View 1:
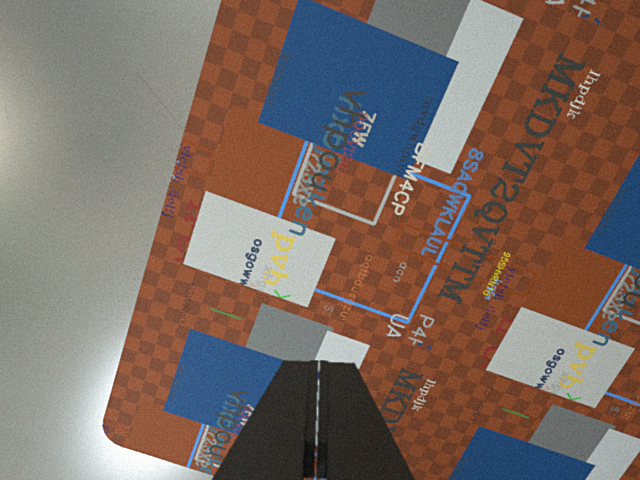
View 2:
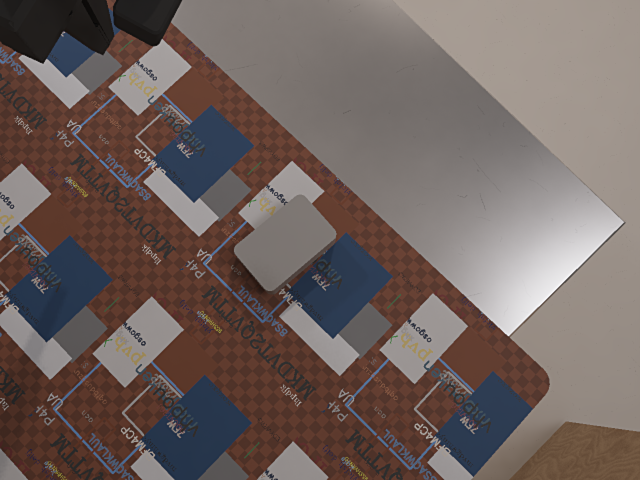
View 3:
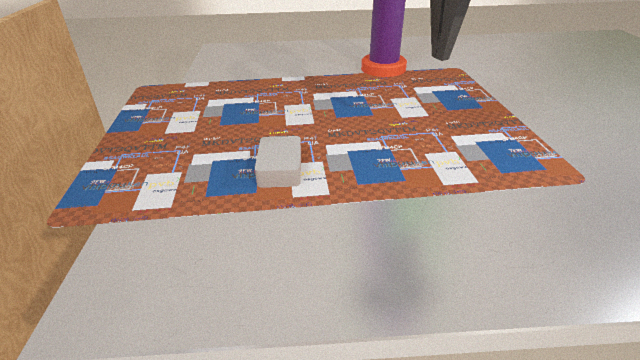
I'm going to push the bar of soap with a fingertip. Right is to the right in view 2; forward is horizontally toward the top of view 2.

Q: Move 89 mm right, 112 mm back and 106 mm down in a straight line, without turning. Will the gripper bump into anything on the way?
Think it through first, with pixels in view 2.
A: Path of the gripper's tip: [103, 43] to [230, 216]
Height above the table: 133 mm to 27 mm
Nothing is in the way.
Answer: No
